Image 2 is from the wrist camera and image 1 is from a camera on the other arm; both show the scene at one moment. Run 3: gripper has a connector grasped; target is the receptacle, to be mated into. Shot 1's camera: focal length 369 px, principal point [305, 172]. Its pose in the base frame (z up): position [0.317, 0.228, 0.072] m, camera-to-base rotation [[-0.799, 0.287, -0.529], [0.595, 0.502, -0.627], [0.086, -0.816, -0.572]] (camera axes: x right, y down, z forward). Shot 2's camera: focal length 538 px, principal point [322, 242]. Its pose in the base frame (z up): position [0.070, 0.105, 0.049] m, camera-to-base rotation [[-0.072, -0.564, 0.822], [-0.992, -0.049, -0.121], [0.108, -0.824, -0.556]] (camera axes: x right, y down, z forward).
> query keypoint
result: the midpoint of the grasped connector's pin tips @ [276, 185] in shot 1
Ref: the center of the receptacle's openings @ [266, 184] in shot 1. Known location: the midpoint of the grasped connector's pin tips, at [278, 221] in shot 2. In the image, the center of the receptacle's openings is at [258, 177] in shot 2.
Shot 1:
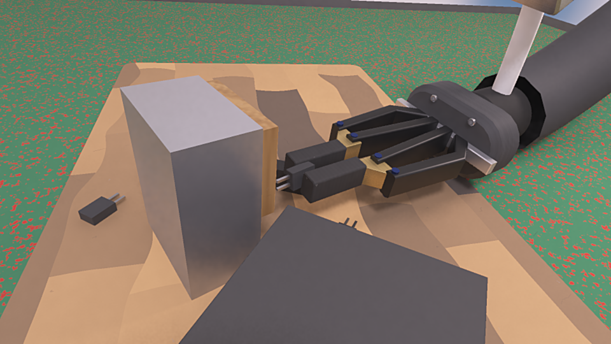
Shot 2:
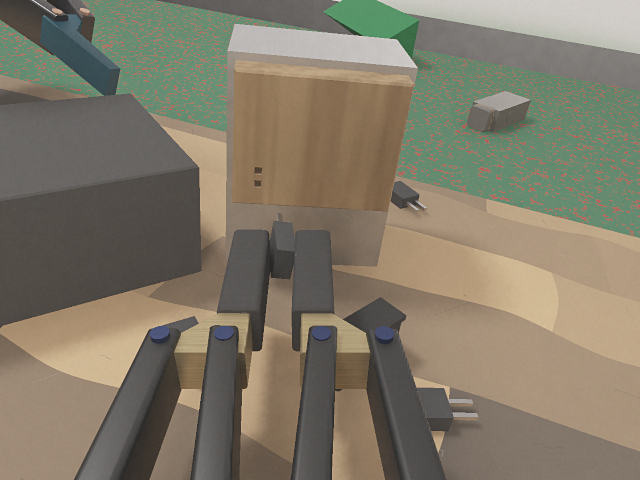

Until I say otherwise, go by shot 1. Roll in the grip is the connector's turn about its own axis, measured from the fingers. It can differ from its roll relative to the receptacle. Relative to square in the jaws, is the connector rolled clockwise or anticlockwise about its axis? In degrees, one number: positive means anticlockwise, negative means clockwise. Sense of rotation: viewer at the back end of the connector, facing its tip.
-12
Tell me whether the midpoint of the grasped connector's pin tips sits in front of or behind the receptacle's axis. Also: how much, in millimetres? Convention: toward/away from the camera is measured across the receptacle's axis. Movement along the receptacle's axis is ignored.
behind, 12.4 mm
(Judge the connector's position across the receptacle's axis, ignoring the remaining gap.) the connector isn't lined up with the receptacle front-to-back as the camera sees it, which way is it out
back, away from the camera
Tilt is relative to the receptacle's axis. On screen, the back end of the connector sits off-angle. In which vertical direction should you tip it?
Down
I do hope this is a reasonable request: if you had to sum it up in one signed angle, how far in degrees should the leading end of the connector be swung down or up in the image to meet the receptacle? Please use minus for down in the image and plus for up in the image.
+2°
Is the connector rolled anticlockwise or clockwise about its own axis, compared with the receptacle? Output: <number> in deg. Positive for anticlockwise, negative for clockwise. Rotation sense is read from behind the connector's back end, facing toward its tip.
-6
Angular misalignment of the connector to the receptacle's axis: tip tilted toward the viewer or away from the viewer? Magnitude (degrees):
toward, 3°
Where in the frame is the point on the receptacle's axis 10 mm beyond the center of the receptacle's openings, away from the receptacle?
[283, 178]
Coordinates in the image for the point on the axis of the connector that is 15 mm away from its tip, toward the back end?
[298, 176]
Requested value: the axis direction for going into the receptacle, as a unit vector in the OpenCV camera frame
[-0.80, 0.29, -0.53]
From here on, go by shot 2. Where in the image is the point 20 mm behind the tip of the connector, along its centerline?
[282, 255]
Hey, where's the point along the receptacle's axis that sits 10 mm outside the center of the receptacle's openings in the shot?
[257, 191]
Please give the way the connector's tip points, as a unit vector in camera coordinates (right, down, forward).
[-0.14, -0.57, 0.81]
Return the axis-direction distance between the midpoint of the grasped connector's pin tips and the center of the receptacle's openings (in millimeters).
11.7 mm
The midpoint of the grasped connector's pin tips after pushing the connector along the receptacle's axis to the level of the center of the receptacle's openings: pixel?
[277, 204]
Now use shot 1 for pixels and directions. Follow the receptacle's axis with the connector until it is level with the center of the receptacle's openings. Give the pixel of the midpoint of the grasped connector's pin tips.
[258, 192]
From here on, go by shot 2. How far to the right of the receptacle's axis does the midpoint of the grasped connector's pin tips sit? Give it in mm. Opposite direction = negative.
7.2
